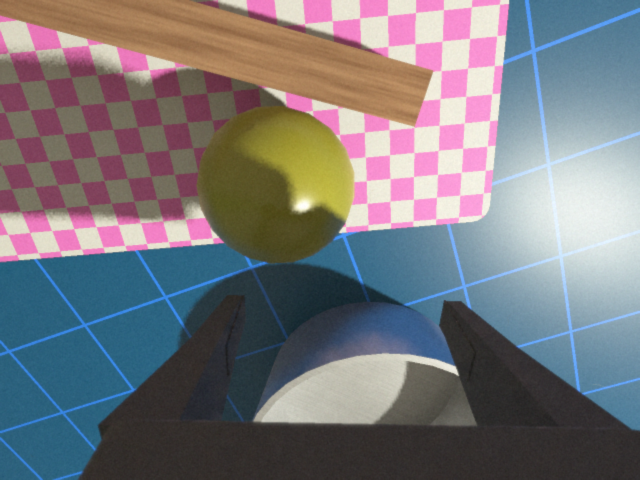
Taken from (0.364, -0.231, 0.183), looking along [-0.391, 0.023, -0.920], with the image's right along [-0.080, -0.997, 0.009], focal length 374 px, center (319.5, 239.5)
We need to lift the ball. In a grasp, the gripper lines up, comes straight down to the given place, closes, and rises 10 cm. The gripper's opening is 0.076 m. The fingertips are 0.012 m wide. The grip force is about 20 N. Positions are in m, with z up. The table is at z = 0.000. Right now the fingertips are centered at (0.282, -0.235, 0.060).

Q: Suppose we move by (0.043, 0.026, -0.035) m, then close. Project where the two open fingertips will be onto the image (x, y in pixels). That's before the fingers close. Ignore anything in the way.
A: (183, 181) and (360, 187)

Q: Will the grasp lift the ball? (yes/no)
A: yes

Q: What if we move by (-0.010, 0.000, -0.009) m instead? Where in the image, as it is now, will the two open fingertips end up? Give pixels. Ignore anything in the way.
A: (253, 315) and (434, 319)

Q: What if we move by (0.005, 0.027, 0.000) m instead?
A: (172, 302) and (370, 308)

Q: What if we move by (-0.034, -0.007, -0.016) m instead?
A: (278, 350) and (442, 354)
